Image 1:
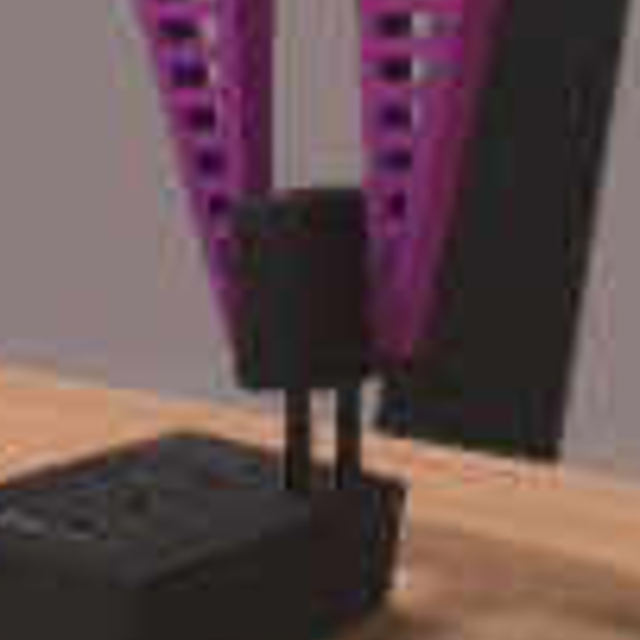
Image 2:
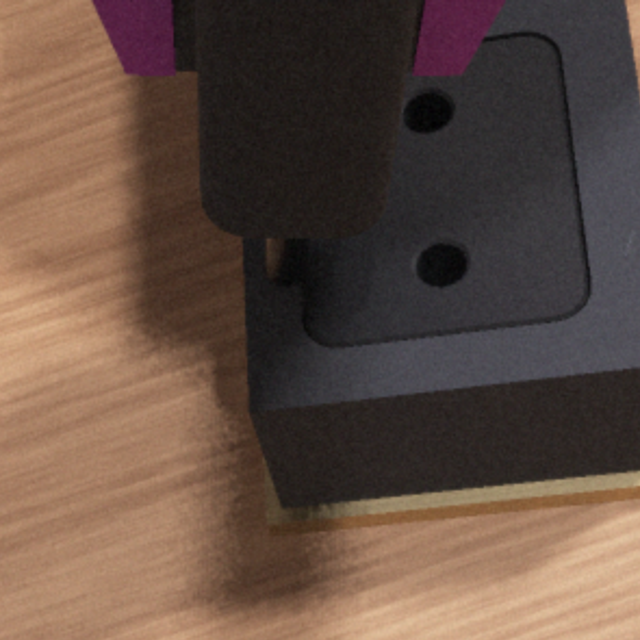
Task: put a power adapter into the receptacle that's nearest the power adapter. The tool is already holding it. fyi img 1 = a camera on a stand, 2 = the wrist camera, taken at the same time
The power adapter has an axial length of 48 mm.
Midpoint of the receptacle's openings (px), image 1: (239, 473)
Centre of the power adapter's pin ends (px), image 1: (325, 485)
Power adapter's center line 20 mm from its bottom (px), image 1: (322, 364)
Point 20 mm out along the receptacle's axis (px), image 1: (256, 356)
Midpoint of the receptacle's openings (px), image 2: (433, 185)
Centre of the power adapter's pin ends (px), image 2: (284, 194)
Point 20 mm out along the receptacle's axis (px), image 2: (421, 49)
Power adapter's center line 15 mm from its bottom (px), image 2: (290, 95)
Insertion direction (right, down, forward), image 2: [0.18, 0.34, 0.92]
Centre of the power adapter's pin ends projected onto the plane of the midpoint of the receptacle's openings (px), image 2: (287, 203)
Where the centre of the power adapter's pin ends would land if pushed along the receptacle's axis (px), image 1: (323, 494)
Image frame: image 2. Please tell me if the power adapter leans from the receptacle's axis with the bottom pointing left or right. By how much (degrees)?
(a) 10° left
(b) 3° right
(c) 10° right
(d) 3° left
a
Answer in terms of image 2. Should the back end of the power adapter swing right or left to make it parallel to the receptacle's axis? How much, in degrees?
10° left
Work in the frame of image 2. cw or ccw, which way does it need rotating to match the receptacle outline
ccw
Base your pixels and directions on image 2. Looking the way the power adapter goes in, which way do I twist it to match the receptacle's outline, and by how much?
Counterclockwise, 2°
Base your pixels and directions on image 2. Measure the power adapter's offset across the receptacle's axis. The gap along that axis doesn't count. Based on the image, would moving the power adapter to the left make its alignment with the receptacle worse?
Yes
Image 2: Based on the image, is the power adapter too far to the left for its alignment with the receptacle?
Yes
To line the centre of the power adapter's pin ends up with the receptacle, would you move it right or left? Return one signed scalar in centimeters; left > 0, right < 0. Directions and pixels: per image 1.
1.4
